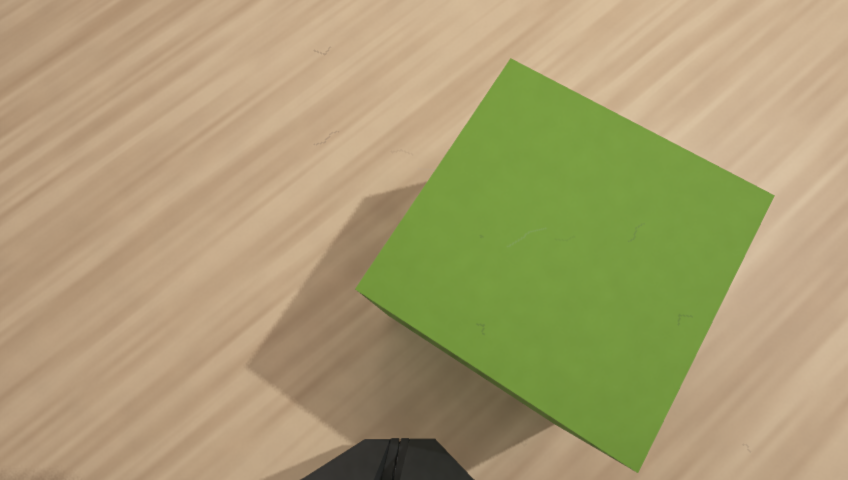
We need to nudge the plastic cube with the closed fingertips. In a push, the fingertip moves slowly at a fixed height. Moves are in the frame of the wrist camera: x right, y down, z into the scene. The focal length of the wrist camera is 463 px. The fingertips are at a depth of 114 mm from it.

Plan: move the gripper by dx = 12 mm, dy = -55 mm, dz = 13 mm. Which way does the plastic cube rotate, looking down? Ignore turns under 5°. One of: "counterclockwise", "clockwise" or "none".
clockwise
